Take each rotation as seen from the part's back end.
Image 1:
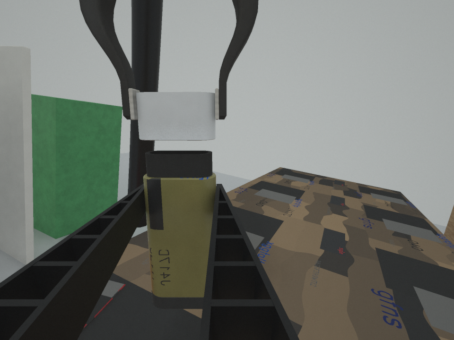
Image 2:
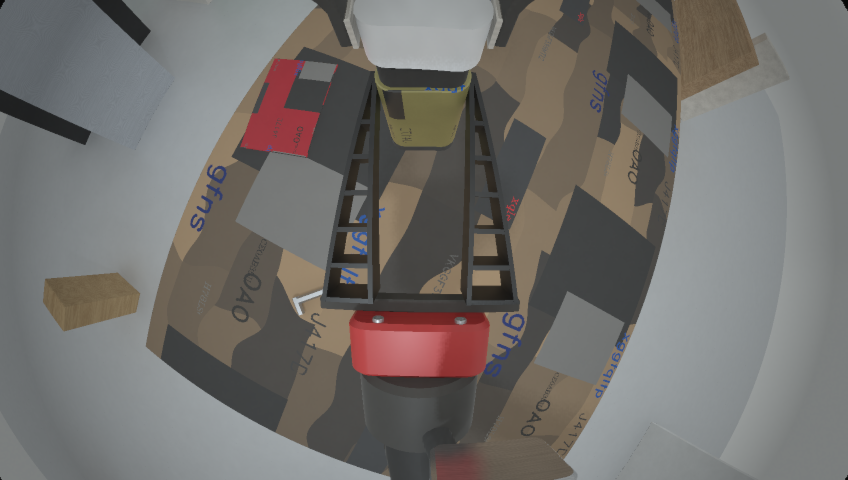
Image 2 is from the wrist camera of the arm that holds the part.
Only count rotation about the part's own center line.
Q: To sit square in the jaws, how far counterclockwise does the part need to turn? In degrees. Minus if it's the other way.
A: 4
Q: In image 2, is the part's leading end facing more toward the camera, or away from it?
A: away
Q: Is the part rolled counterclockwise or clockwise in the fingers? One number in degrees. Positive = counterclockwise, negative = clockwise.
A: -4
